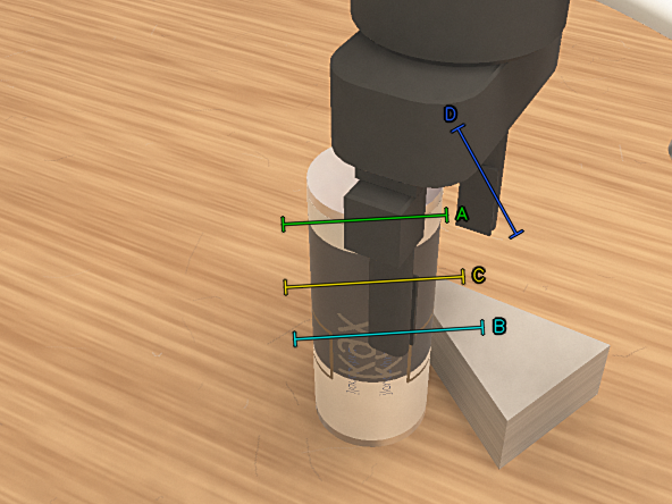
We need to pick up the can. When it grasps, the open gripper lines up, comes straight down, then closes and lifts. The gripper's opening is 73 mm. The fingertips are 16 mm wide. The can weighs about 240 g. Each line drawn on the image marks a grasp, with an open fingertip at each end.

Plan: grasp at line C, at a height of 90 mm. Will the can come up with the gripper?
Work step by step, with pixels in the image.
Open fingertips: (285, 287) and (463, 276)
Way in: clear.
The fingers overlap it by 44 mm from their tips.
Width at the pads: 51 mm
Once gripped, the pads press on it about 10° from head-on.
Weight: about 240 g
Center of mass: (372, 302), 12 mm horizontally from the middle of where it's gripped
The pads can hold that.
Answer: Yes.
